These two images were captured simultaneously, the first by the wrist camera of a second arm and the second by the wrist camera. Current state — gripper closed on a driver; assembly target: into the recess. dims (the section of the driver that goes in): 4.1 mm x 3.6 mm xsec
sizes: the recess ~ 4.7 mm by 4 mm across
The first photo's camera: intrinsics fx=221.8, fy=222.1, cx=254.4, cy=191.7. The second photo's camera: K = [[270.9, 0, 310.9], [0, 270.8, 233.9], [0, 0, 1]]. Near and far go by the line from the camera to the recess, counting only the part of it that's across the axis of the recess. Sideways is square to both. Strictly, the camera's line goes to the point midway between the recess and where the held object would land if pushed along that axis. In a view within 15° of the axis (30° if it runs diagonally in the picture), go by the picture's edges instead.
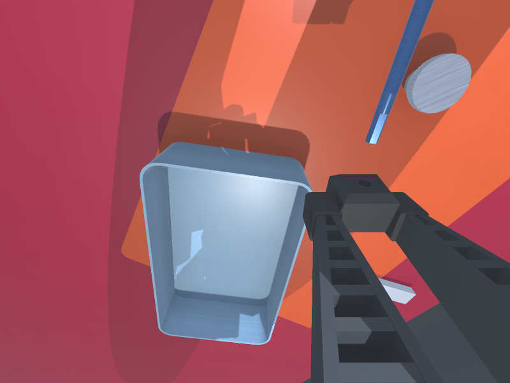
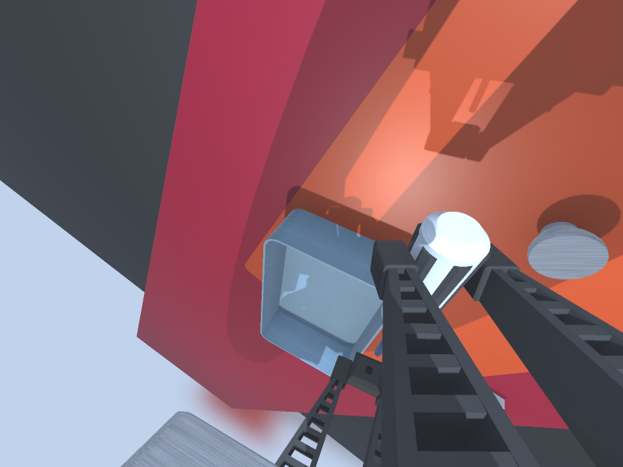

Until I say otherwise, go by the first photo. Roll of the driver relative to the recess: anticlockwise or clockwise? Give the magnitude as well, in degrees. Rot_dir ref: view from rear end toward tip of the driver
Hard to tell from this view: somewhere between 10° clockwise and 24° anticlockwise. I'd look again from closer, or from another side.
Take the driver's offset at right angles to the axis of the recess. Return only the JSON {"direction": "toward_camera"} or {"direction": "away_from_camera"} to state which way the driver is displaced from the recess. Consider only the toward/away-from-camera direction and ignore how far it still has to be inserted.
{"direction": "away_from_camera"}
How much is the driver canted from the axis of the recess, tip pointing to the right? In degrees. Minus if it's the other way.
-1
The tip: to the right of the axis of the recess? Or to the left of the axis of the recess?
left
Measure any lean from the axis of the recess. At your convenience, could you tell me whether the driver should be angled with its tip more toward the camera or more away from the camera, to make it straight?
Away
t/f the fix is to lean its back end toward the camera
true
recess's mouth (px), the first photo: (364, 182)
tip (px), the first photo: (371, 142)
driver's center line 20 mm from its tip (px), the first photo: (395, 76)
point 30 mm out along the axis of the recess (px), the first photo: (399, 90)
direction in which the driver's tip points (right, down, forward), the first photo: [-0.04, 0.80, 0.59]
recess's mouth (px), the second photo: (369, 370)
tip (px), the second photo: (377, 353)
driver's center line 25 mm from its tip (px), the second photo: (387, 337)
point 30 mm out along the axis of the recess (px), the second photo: (377, 354)
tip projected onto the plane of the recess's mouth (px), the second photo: (374, 359)
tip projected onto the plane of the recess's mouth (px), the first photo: (360, 172)
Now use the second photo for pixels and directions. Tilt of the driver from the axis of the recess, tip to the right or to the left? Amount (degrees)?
2° left
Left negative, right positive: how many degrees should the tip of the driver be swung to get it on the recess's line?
2°
